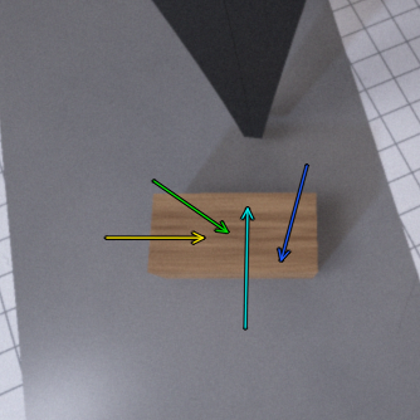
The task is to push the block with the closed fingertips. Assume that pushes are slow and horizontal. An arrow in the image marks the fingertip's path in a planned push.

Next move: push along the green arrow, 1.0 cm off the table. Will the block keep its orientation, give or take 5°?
No
